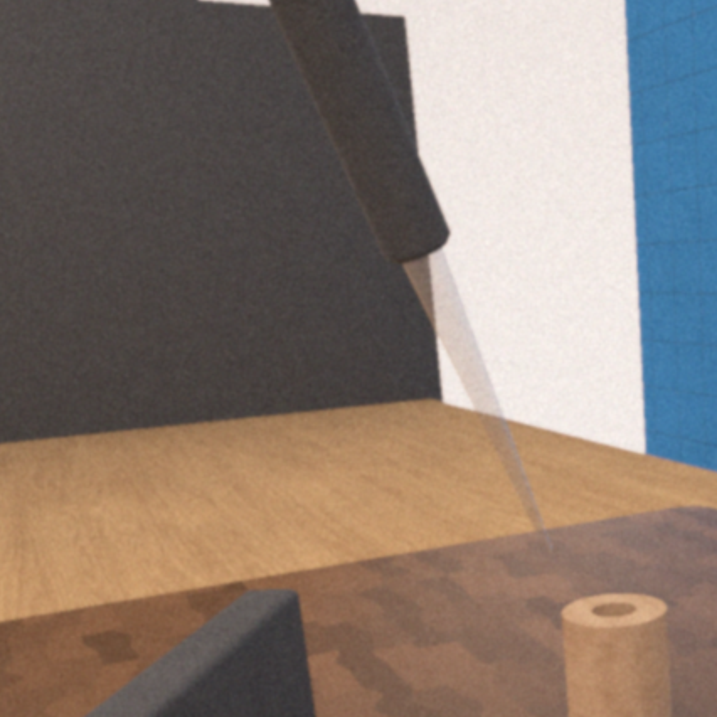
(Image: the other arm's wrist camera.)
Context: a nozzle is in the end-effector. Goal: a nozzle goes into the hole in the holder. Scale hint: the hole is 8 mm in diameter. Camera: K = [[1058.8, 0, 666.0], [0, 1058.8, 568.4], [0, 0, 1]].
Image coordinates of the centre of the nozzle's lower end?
(549, 549)
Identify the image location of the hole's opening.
(614, 609)
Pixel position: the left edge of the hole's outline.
(591, 611)
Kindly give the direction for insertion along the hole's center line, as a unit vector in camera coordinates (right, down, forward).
[0.04, 0.96, 0.28]
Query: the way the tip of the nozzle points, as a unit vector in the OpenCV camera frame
[0.29, 0.79, 0.54]
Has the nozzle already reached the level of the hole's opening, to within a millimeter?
no
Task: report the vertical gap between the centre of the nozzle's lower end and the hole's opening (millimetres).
10.3
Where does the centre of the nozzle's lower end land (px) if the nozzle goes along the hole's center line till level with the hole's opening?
(553, 606)
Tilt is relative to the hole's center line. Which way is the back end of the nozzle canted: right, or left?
It's canted left.
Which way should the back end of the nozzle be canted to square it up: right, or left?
It should be canted right.
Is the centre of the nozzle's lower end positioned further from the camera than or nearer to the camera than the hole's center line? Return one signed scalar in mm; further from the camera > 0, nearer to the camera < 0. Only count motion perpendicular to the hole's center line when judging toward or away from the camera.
4.4
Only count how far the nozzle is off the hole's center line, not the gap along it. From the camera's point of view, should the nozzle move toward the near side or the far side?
Toward the near side.
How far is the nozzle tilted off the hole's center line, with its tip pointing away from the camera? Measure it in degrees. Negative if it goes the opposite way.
16
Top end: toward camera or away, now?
toward
